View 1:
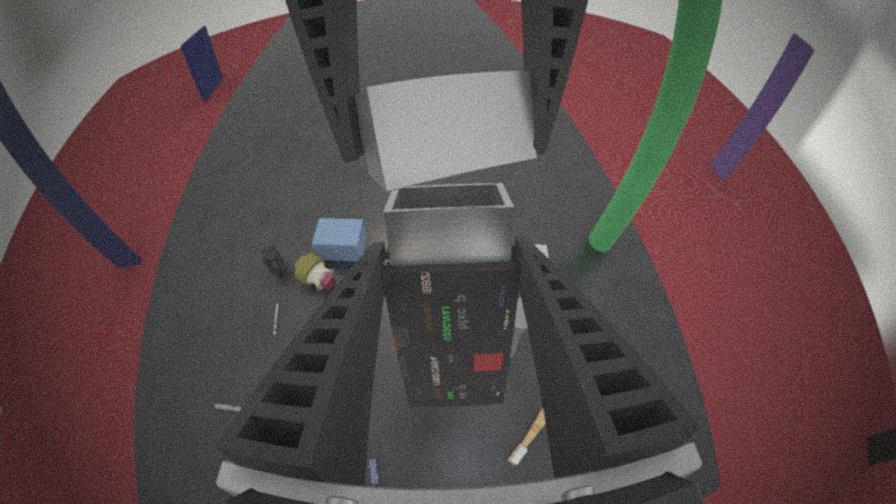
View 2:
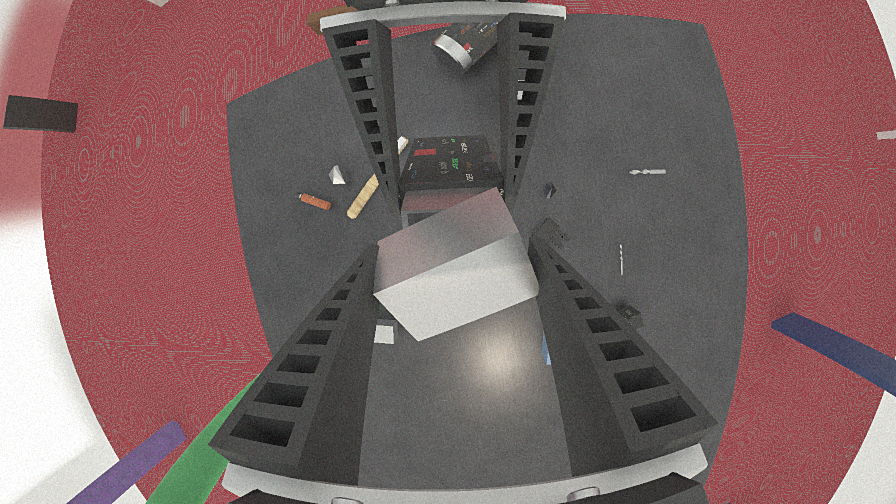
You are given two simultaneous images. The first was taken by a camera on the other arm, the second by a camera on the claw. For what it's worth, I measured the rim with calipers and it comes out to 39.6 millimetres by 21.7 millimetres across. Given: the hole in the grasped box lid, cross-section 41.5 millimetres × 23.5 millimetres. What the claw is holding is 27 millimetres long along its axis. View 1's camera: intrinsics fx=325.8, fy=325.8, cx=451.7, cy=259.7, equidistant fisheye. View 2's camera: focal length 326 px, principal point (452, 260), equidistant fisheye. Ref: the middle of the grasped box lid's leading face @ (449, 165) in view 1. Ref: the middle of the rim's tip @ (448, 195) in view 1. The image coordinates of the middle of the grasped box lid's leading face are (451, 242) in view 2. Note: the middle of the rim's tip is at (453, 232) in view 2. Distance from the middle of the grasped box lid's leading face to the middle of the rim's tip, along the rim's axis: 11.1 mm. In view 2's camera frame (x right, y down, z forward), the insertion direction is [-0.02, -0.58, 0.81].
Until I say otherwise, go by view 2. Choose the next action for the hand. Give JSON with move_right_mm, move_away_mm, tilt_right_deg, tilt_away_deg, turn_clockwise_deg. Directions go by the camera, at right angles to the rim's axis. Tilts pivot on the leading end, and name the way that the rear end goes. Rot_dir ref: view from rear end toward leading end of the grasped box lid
{"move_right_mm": 0.7, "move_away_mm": 2.6, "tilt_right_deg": -6, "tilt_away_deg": -5, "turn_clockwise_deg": 22}
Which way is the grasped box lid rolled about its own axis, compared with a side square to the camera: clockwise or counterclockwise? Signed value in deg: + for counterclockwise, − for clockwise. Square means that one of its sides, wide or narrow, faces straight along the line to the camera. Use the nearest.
16
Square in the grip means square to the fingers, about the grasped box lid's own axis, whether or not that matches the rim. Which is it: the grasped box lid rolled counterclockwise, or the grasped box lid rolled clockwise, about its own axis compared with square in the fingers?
counterclockwise
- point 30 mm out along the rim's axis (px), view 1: (444, 104)
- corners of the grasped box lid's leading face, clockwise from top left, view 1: (369, 175), (490, 148), (536, 158), (387, 192)
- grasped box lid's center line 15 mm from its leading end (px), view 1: (442, 117)
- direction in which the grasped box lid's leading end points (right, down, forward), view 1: [0.13, 0.87, 0.47]
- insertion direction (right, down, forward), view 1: [0.03, 0.84, 0.55]
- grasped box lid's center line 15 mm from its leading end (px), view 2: (456, 269)
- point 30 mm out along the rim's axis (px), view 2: (454, 280)
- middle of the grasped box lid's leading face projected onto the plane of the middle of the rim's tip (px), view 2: (451, 227)
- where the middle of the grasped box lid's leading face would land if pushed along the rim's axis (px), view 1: (450, 198)
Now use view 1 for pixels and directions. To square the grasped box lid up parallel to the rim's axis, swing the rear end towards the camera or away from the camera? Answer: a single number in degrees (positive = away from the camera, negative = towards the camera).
-5
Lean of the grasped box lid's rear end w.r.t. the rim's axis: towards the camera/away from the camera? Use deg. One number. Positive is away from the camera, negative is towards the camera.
5
